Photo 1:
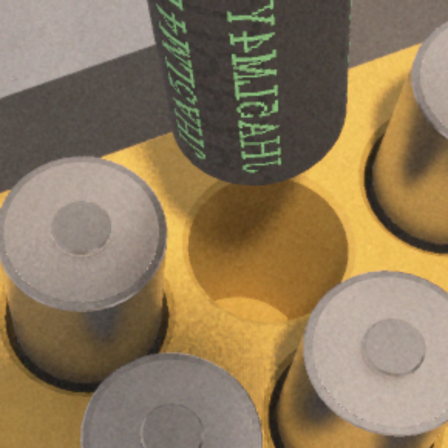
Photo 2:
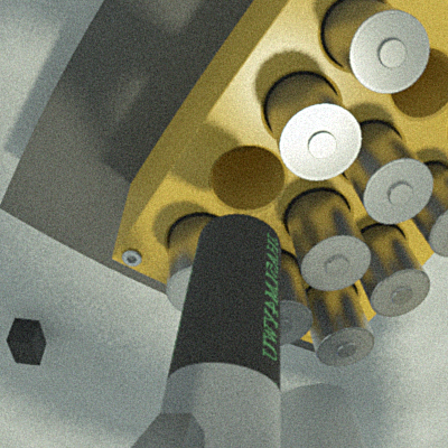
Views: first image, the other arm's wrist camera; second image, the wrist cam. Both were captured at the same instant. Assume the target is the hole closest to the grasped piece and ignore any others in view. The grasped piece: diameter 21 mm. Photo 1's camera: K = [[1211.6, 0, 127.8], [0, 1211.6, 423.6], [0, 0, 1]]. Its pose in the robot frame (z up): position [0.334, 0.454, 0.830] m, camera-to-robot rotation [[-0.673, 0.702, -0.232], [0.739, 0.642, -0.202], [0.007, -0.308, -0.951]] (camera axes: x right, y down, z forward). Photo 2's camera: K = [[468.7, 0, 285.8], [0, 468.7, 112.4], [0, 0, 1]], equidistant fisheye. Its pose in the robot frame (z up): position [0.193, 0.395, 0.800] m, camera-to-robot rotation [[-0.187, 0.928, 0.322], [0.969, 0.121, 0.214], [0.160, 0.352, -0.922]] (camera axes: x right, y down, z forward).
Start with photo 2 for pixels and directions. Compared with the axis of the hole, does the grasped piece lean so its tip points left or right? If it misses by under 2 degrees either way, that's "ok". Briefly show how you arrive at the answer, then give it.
Tip at [239, 245]
50 mm back along its center line: [220, 419]
If it were straight, that would be at [263, 412]
The difference has a component of 44.5 px left
At about 5.75 px/mm, that's 44.5 / 5.75 = 7.7 mm
Its rear end leans asin(7.7 / 50) = 9° that way, so its tip points right
Answer: Right
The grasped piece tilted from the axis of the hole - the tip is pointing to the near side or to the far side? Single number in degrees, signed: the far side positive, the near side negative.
-1
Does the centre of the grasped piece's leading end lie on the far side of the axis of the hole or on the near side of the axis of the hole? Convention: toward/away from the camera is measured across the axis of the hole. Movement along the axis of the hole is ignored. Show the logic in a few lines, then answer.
Photo 2: tip at [239, 245], hole at [248, 180]
Photo 1: tip at [257, 111], hole at [268, 244]
Let g be the gap along the axis, d the offset away from photo 2's camera, and s the offset to the right in photo 2
s ≈ -5.3 mm
In photo 2 it looks 16.1 mm out along the axis: 0.49 g + 0.87 d + 0.03 s = 16.1
In photo 1 it looks 15.0 mm out along the axis: 0.46 g - 0.87 d - 0.17 s = 15.0
Solving: g = 32.0 mm, d = 0.7 mm
Answer: Far side
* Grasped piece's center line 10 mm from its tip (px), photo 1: [253, 58]
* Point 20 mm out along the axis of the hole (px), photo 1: [287, 175]
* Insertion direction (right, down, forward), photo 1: [-0.01, 0.31, 0.95]
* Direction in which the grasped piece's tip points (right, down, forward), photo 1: [0.14, 0.35, 0.93]
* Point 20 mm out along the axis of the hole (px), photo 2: [255, 215]
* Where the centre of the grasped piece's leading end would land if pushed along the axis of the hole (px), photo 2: [231, 184]
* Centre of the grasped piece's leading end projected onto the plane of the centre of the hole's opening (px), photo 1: [233, 233]
